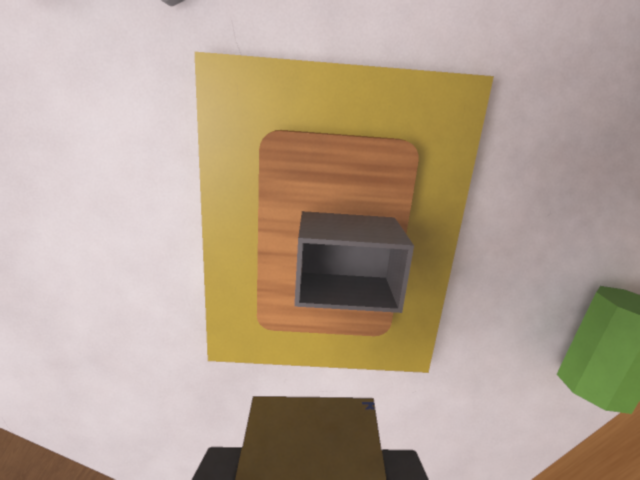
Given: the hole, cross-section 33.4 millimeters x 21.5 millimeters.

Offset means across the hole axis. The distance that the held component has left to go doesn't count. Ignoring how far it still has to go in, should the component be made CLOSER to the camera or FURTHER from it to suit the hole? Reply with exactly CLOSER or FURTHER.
CLOSER
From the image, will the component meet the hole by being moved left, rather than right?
No
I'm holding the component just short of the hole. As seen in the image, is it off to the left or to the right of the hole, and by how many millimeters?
To the left, 14.8 mm
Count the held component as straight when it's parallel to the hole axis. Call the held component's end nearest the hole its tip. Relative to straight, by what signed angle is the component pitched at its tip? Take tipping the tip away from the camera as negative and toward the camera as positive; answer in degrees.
+6°
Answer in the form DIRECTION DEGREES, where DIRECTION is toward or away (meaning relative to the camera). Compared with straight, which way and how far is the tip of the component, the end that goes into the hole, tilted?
toward 6
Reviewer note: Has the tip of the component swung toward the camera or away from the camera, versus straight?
The tip has swung 6° toward the camera.
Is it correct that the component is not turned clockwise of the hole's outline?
Yes
